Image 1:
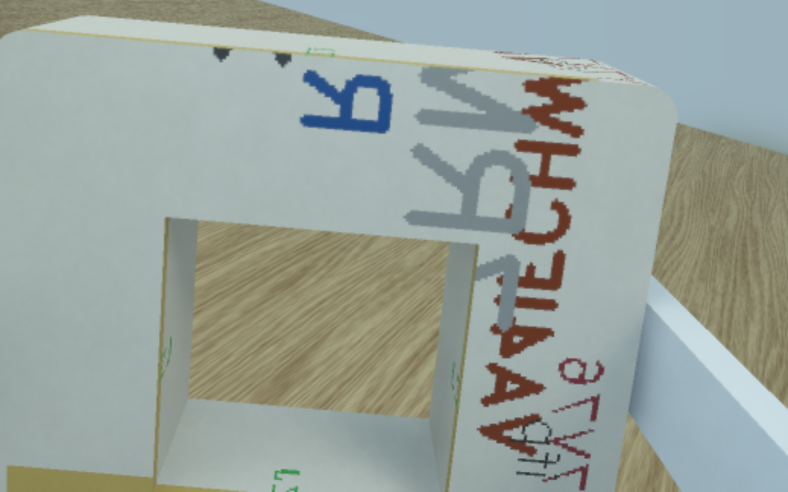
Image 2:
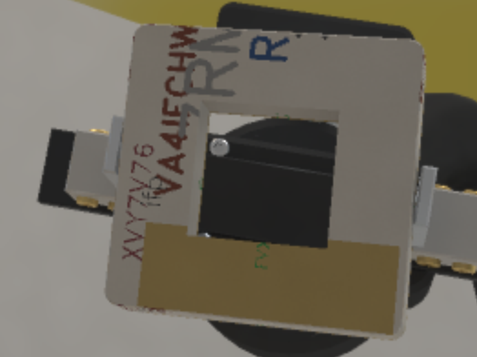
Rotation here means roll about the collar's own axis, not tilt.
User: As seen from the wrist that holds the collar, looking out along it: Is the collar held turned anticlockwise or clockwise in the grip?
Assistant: clockwise
